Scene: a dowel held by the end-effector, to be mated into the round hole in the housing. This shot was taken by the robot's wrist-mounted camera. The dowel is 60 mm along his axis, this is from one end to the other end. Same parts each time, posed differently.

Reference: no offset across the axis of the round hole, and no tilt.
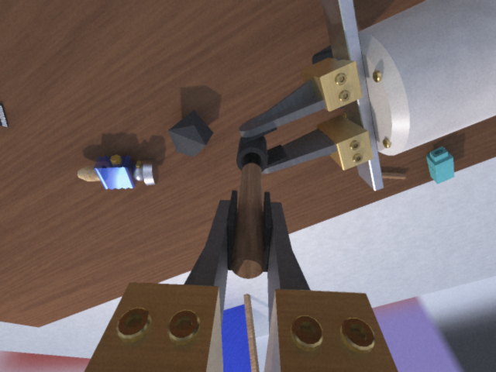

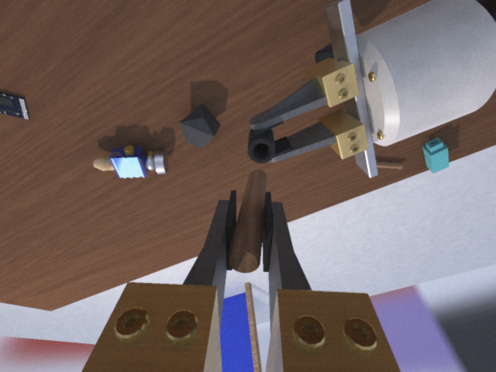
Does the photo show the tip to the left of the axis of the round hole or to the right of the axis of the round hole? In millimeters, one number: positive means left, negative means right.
1.9
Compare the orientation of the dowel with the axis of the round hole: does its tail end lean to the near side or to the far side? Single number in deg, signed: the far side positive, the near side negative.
-9

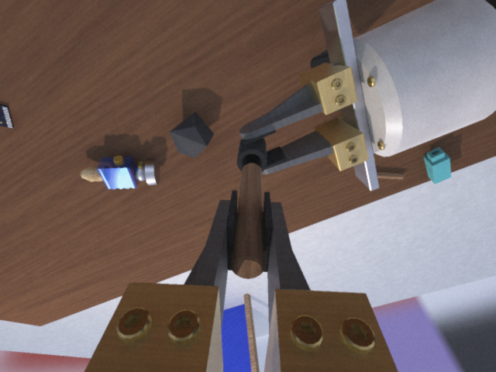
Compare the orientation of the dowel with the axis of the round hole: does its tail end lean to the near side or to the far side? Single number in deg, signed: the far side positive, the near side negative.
0

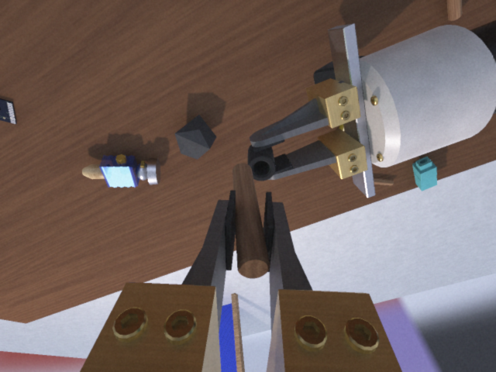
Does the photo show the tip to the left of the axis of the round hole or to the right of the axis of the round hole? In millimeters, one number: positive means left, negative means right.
10.5
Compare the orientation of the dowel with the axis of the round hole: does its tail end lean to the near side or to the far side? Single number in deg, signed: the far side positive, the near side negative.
0

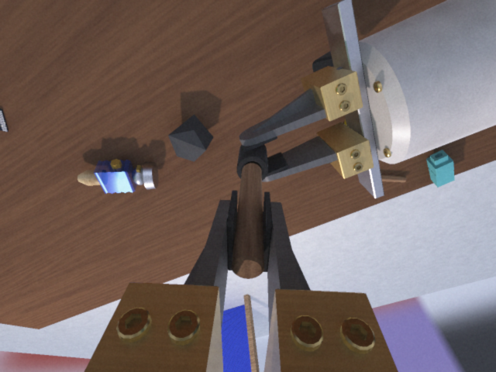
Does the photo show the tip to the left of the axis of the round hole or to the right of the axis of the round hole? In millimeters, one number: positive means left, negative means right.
0.3
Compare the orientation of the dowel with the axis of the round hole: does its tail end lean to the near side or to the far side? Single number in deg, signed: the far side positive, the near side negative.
0

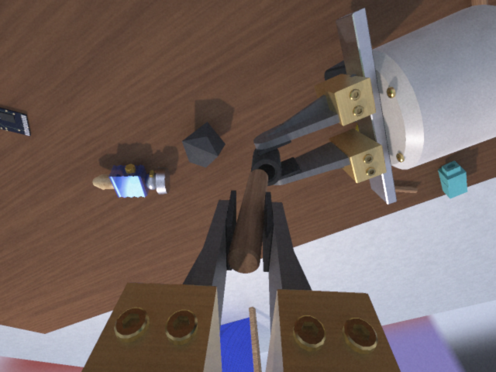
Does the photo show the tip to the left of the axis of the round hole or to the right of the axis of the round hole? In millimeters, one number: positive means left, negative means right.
3.9
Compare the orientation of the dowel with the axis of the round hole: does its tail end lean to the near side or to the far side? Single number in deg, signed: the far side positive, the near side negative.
-3
